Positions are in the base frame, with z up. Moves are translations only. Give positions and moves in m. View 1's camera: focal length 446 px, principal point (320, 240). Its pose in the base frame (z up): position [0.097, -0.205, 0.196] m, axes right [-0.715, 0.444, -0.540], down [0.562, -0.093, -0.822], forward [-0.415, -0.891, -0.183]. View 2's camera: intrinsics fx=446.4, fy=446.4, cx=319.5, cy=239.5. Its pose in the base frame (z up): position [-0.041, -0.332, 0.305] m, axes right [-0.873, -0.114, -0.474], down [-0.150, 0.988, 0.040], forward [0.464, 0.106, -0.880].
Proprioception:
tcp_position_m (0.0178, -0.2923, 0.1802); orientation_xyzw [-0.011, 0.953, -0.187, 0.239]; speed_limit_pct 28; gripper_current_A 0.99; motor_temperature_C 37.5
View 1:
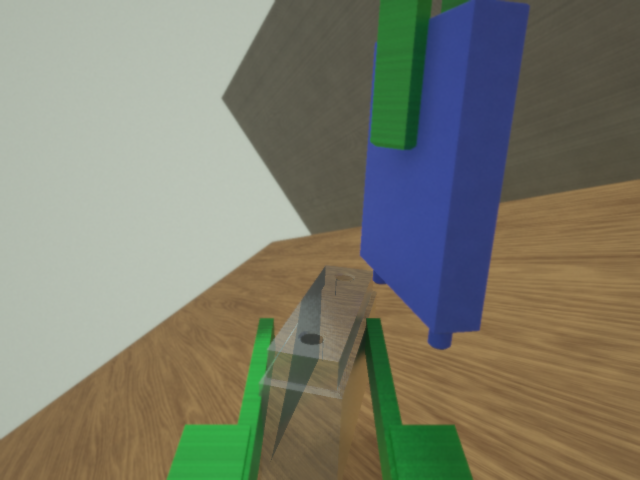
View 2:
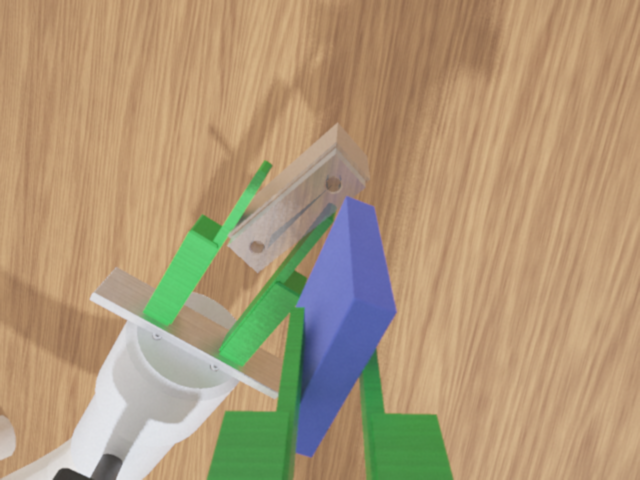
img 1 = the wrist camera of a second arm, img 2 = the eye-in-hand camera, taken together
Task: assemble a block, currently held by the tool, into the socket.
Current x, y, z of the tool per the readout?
(0.0178, -0.2923, 0.1802)
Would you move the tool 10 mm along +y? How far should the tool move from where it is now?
(0.0000, 0.0100, 0.0000)
